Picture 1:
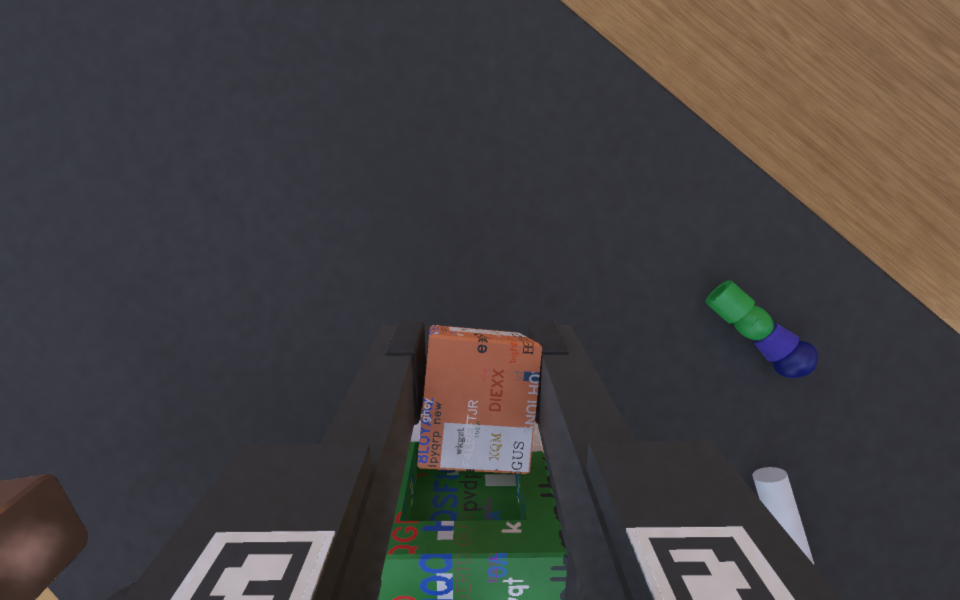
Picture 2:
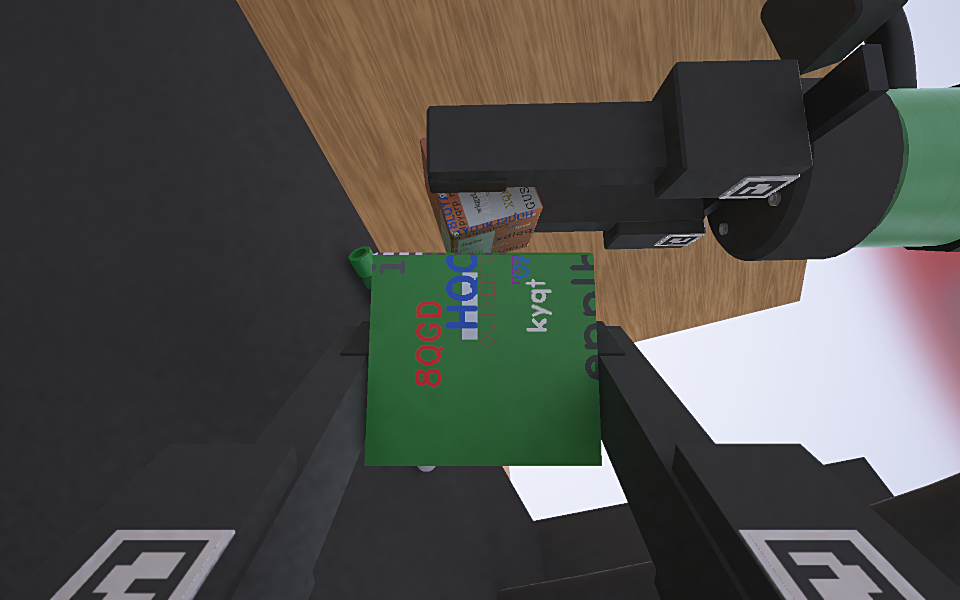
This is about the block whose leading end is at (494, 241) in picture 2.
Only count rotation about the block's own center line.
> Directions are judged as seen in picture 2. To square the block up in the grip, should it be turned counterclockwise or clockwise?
counterclockwise

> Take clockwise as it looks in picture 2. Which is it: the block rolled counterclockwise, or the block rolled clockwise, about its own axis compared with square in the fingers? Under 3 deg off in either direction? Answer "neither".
clockwise

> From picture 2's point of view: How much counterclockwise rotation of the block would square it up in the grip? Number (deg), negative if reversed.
5

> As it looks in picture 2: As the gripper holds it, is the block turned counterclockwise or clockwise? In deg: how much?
5 deg clockwise
